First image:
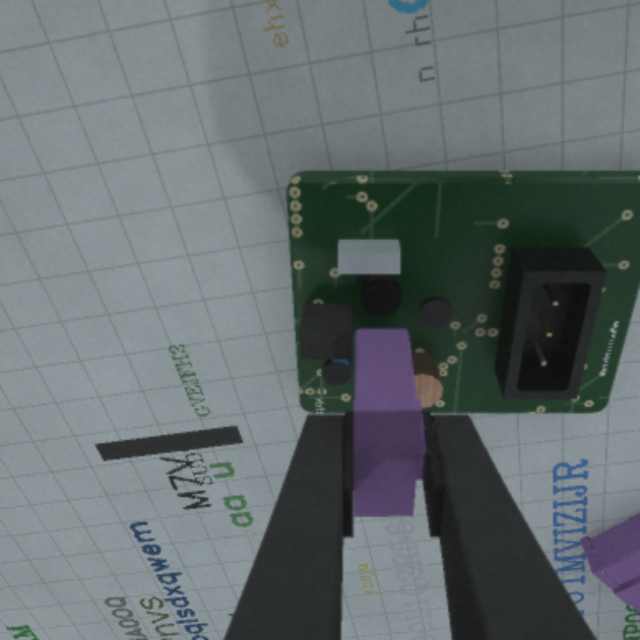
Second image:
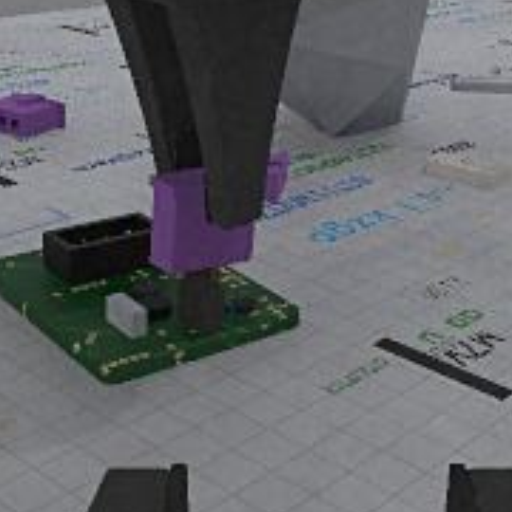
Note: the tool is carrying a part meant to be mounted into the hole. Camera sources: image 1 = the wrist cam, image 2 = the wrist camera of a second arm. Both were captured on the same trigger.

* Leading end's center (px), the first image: (380, 377)
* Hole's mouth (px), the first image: (552, 339)
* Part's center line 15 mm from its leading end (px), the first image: (384, 447)
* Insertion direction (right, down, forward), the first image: [0.00, -0.50, 0.86]
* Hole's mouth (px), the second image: (105, 230)
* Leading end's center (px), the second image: (201, 261)
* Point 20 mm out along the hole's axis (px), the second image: (104, 145)
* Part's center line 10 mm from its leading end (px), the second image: (204, 216)
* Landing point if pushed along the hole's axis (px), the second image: (201, 265)
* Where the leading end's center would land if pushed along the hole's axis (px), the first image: (380, 374)

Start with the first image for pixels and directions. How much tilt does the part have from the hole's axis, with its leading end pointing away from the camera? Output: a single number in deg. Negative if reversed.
-3.7

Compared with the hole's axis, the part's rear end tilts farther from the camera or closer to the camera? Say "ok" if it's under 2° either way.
Farther

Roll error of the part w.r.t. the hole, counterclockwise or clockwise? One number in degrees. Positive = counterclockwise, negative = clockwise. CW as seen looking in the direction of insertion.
0.0

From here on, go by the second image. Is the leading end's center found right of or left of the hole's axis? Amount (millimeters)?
Right, 21 mm
